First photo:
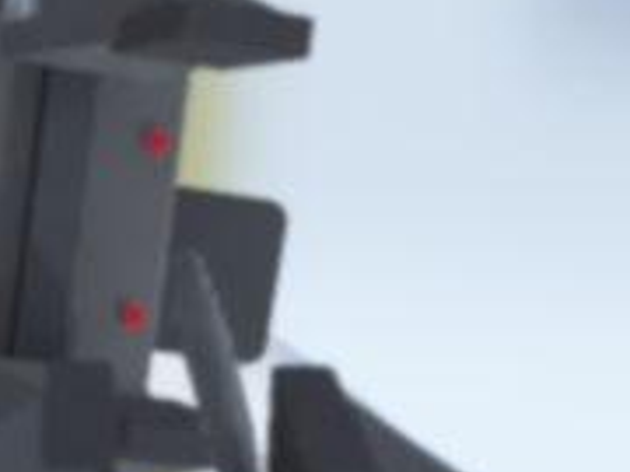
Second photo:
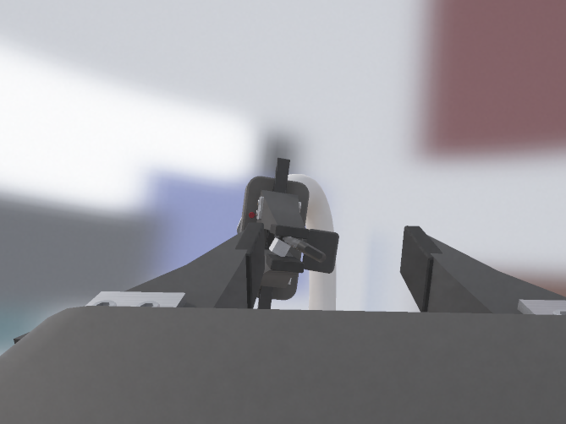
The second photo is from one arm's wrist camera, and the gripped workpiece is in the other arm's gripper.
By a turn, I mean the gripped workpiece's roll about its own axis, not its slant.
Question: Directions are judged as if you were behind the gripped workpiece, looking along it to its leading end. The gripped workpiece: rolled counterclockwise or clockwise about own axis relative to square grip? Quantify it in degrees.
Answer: 23° counterclockwise
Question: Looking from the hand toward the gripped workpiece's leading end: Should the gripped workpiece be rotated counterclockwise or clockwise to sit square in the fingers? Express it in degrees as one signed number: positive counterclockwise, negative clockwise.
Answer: -23
